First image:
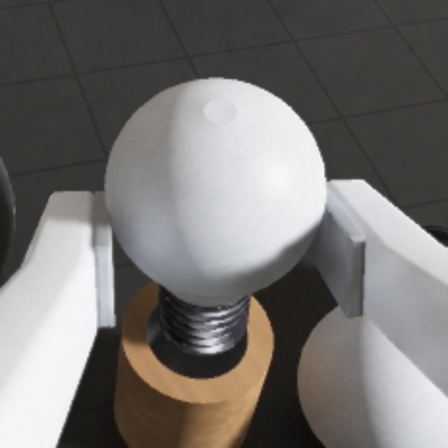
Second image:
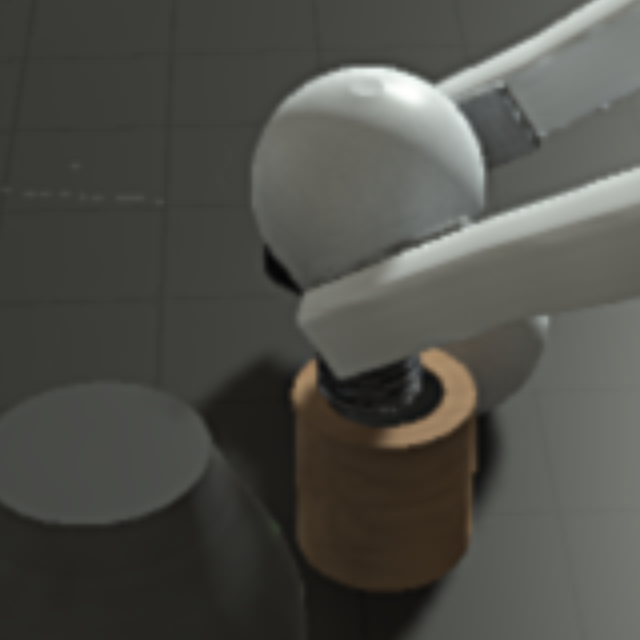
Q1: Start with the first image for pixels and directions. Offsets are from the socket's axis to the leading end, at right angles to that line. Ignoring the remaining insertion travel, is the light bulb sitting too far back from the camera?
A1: Yes.
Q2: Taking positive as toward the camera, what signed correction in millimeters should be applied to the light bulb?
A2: +2.5 mm
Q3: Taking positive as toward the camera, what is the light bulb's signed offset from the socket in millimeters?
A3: -2.5 mm
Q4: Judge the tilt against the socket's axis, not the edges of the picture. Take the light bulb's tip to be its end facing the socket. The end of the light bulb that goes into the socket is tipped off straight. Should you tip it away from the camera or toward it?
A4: toward
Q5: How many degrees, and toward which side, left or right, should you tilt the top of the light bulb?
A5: 4 degrees, right
